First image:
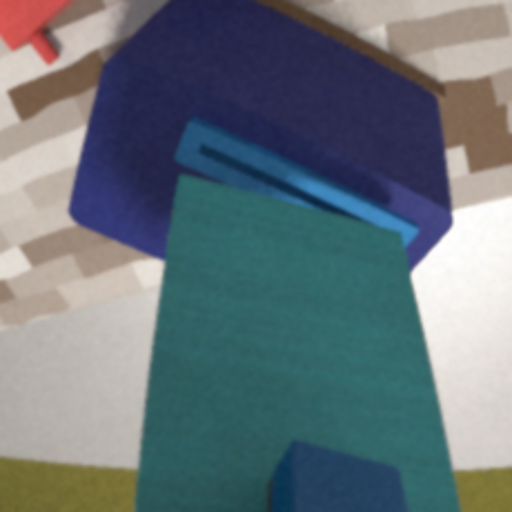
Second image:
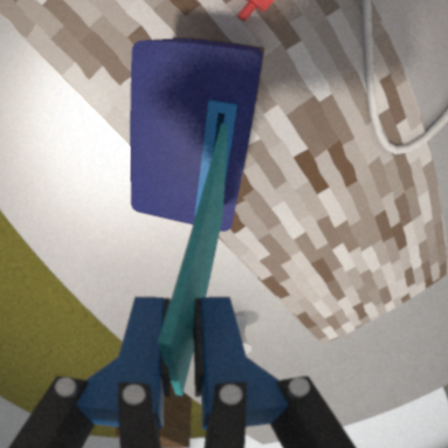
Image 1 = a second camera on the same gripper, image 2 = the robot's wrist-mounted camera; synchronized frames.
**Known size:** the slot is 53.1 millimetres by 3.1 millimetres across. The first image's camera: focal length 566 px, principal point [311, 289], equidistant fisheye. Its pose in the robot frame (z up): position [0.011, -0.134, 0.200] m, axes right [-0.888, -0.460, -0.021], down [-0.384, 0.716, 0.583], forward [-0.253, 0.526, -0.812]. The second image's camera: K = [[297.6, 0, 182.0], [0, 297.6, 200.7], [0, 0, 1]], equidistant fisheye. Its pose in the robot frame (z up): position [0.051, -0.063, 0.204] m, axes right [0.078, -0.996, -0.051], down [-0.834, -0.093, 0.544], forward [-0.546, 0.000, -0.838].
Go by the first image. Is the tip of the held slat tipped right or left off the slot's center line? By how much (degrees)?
left, 10°

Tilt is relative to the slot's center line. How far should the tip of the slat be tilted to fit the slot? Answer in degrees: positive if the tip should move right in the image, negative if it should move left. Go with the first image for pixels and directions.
+10°

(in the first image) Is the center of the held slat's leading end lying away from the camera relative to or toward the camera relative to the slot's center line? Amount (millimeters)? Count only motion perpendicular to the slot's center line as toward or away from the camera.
toward, 5.9 mm

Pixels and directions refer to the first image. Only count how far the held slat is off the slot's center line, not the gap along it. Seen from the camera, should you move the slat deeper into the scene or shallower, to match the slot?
Deeper

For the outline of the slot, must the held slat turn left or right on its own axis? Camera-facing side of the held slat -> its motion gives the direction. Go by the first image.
right

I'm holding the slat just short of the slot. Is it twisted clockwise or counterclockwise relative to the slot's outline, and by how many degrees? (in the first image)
Counterclockwise, 5 degrees.

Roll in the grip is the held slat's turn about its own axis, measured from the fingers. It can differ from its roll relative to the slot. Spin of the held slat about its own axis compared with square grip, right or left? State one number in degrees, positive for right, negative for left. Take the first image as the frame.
-2
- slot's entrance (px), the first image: [298, 194]
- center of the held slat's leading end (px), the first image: [295, 207]
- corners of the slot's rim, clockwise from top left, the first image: [201, 143], [394, 234], [387, 242], [197, 153]
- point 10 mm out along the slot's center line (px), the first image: [292, 219]
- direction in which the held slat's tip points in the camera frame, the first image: [-0.06, -0.75, 0.65]
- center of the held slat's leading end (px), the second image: [222, 177]
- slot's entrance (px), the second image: [214, 166]
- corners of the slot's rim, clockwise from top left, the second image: [217, 112], [224, 113], [210, 212], [204, 210]
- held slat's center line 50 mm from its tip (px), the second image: [200, 271]
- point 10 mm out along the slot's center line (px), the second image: [210, 175]
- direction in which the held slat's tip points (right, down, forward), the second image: [0.23, -0.66, 0.72]
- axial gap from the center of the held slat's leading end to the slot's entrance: 12.5 mm
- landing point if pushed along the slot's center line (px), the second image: [226, 165]
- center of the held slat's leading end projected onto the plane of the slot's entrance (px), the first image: [302, 175]
